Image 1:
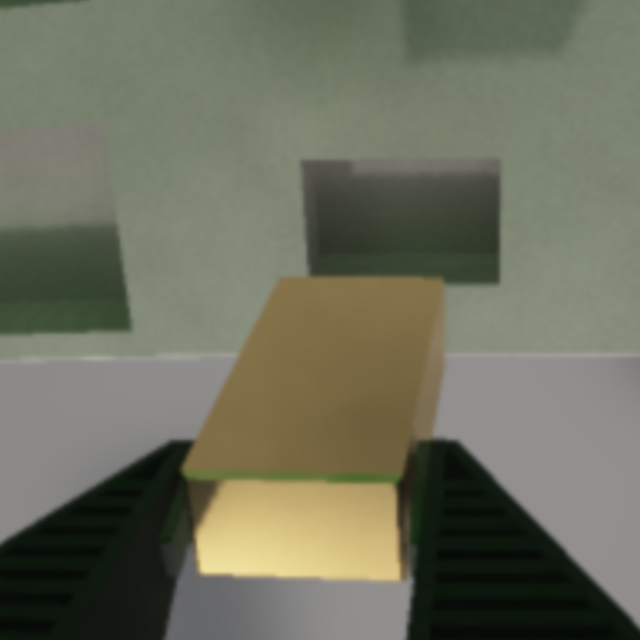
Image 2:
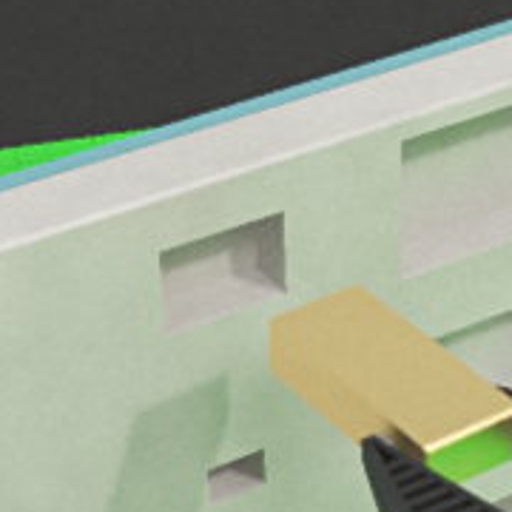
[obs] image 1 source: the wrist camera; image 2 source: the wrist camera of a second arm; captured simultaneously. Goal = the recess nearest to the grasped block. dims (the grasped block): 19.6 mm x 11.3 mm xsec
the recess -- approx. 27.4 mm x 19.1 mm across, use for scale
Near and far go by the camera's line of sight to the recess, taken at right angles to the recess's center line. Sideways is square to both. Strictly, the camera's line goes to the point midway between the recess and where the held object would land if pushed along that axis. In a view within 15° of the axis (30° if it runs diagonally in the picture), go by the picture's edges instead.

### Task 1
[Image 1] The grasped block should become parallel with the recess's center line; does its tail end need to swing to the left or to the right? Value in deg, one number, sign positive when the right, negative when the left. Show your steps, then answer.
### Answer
Tip at (363, 318)
30 mm back along its center line: (322, 441)
If it were straight, that would be at (337, 450)
The difference has a component of 16.2 px to the left
At about 10.05 px/mm, that's 16.2 / 10.05 = 1.6 mm
Its tail end leans asin(1.6 / 30) = 3° that way, so its tip points to the right
Answer: 3

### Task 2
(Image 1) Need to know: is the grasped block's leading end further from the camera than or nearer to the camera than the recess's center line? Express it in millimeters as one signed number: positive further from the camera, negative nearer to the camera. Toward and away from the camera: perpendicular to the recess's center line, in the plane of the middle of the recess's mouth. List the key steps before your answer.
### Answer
Image 1: tip at (363, 318), recess at (402, 223)
Image 2: tip at (312, 324), recess at (224, 273)
Let g be the gap along the axis, d the offset away from image 1's camera, and s the offset to the right in image 1
s ≈ -2.6 mm
In image 1 it looks 12.1 mm out along the axis: 0.37 g + 0.93 d + 0.02 s = 12.1
In image 2 it looks 18.1 mm out along the axis: 0.66 g - 0.49 d - 0.57 s = 18.1
Solving: g = 26.9 mm, d = 2.4 mm
Answer: 2.4

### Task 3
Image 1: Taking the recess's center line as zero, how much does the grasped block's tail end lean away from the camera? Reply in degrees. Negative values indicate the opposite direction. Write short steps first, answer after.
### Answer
Tip at (363, 318)
30 mm back along its center line: (322, 441)
If it were straight, that would be at (337, 450)
The difference has a component of 5.9 px nearer to the camera
At about 8.5 px/mm, that's 5.9 / 8.5 = 0.7 mm
Its tail end leans asin(0.7 / 30) = 1° that way, so its tip points further from the camera
Answer: -1
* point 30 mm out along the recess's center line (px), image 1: (386, 316)
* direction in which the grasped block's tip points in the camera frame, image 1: [0.05, -0.53, 0.85]
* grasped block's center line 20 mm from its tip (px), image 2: (378, 378)
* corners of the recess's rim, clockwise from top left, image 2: (158, 252), (283, 210), (286, 293), (166, 336)
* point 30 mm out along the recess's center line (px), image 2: (306, 345)
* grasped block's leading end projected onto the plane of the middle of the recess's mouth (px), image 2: (237, 261)
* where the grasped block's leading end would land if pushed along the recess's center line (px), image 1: (381, 234)

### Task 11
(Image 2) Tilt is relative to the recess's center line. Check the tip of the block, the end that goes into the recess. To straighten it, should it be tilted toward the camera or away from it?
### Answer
Away from it
